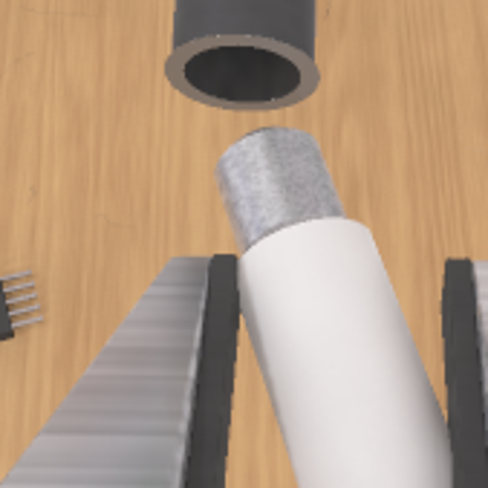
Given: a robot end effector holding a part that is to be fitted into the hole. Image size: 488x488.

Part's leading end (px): [262, 150]
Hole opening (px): [242, 75]
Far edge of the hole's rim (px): [242, 102]
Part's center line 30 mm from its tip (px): [354, 404]
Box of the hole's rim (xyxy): [183, 45, 300, 102]
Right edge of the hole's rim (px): [300, 78]
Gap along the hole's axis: 7.1 mm
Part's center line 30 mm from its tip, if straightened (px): [251, 435]
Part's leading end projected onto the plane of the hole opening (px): [264, 89]
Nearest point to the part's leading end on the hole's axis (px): [239, 137]
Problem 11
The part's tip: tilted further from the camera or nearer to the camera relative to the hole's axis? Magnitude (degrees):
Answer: Further, 12°
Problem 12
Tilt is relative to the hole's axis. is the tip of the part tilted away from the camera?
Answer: yes
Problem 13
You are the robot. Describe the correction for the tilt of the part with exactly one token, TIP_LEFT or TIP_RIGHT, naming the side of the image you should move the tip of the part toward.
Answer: TIP_RIGHT
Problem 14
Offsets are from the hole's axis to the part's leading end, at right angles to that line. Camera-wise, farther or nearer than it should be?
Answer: Farther
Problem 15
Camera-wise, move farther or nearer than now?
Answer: Nearer
